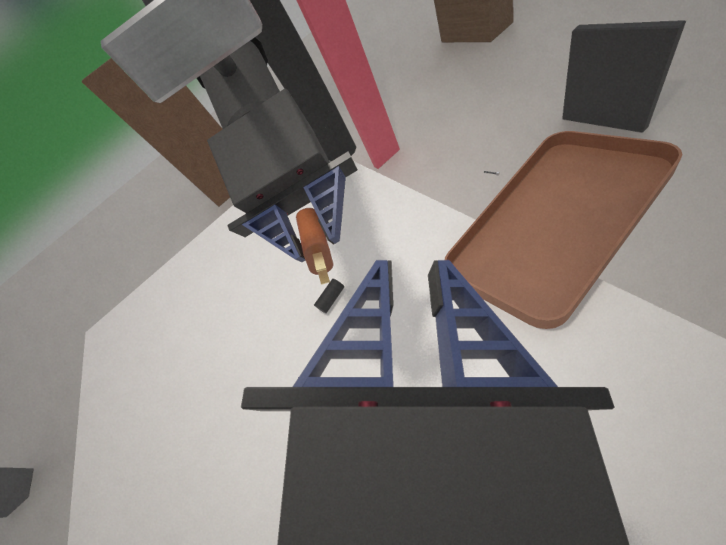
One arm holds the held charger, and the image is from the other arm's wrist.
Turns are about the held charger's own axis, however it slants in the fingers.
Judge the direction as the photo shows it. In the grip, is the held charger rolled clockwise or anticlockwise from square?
Clockwise
